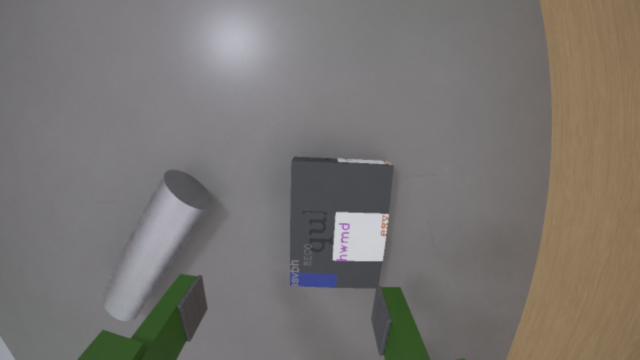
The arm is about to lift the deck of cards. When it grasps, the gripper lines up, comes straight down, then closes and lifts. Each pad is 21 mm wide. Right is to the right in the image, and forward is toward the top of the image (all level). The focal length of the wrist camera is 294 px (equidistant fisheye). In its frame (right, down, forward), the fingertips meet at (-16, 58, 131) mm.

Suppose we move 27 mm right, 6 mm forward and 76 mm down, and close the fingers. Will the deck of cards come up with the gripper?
Yes.

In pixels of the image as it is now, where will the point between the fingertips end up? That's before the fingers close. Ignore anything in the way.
(336, 228)

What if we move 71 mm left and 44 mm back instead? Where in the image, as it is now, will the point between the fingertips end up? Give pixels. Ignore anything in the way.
(175, 346)

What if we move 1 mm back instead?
(287, 303)

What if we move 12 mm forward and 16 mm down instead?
(289, 263)

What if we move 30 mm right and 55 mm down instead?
(342, 249)
